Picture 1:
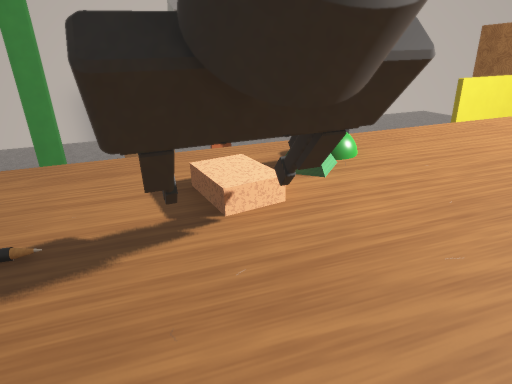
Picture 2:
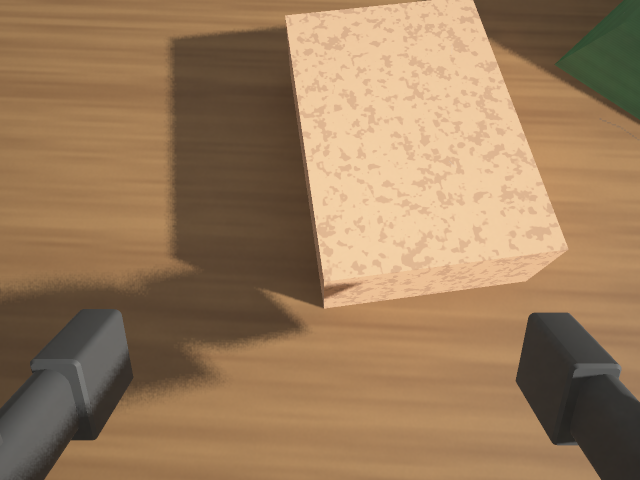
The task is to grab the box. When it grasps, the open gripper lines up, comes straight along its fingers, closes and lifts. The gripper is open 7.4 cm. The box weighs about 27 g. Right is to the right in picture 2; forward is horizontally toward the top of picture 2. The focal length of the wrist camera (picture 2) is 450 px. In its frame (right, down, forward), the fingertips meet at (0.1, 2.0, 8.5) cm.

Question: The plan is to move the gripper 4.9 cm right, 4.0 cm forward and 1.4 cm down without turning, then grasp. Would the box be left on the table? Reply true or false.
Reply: true

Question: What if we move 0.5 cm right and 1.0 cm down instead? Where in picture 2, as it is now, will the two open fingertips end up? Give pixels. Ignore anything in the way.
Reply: (173, 353) and (528, 356)

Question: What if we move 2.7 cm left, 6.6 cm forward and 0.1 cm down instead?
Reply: (66, 80) and (362, 80)
